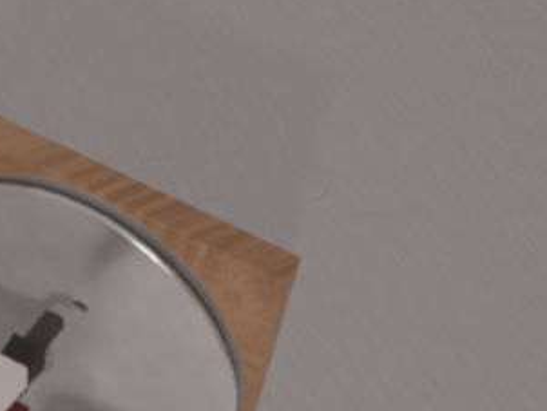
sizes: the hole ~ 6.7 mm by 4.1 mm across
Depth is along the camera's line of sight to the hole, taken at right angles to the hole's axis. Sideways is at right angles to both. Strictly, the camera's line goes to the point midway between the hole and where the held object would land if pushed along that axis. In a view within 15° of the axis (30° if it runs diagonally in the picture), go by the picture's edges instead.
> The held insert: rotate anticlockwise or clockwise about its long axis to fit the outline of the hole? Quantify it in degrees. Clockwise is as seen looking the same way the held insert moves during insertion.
Hard to tell from this view: somewhere between 21° clockwise and 21° anticlockwise. A closer look or another angle would help.
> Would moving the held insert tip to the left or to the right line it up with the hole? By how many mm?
right, 4.4 mm
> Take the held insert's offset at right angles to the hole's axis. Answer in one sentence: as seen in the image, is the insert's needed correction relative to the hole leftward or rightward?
Its needed correction is rightward.
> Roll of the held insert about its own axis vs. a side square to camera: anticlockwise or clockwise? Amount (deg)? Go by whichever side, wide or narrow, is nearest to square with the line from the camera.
Can't tell exactly from this view: somewhere between 6° anticlockwise and 49° anticlockwise. I'd look again from closer, or from another side.
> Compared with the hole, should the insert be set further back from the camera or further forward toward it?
Further back
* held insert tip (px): x=62, y=308
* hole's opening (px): x=80, y=306
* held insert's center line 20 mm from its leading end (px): x=34, y=344
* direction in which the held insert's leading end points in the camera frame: [0.52, -0.61, 0.60]
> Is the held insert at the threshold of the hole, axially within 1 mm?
no
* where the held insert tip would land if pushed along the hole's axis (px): x=77, y=290
